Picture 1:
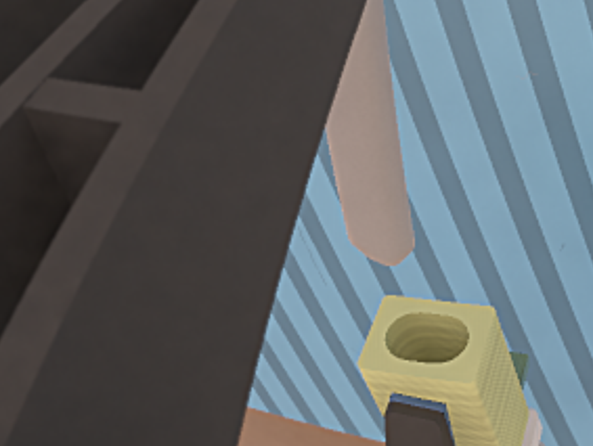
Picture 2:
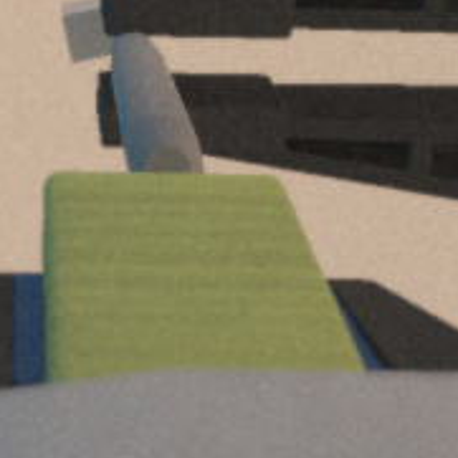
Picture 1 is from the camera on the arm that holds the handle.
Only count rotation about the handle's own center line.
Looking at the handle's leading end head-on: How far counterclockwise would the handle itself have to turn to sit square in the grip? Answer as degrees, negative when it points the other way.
-13.7

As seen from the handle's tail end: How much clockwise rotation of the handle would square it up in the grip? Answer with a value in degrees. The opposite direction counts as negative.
-13.7

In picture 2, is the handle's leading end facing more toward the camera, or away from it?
toward

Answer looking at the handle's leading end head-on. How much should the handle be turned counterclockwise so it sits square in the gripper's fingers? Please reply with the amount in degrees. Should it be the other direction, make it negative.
-13.7

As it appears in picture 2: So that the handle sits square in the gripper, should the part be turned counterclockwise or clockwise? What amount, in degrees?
13.7° clockwise
